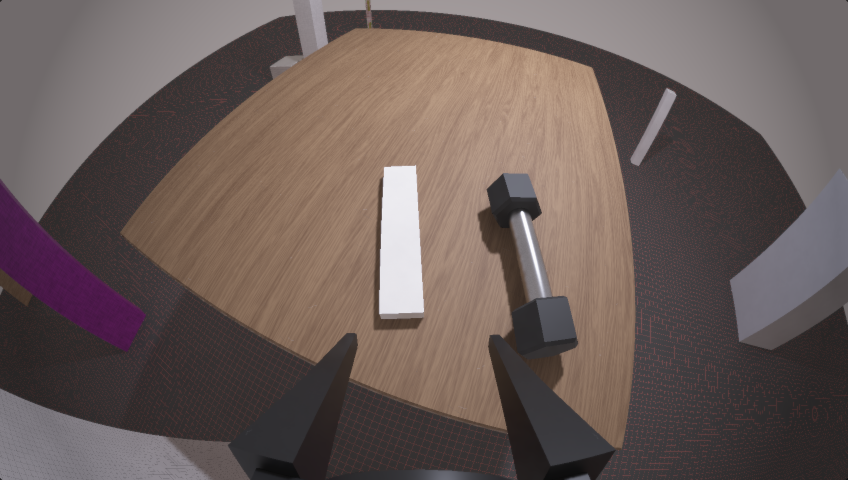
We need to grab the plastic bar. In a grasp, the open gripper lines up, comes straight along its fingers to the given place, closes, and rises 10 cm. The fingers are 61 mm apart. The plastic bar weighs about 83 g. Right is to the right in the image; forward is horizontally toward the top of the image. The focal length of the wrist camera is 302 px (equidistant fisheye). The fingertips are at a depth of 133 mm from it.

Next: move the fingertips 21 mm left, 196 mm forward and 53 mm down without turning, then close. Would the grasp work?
No.

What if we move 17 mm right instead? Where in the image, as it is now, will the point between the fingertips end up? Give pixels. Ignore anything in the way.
(459, 341)

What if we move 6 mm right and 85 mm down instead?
(431, 372)

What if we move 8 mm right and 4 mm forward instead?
(439, 333)

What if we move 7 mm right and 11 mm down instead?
(437, 347)

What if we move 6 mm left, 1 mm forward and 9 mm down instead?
(410, 344)

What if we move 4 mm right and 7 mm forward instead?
(432, 326)

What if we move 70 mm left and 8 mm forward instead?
(283, 318)

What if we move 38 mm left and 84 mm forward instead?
(360, 202)
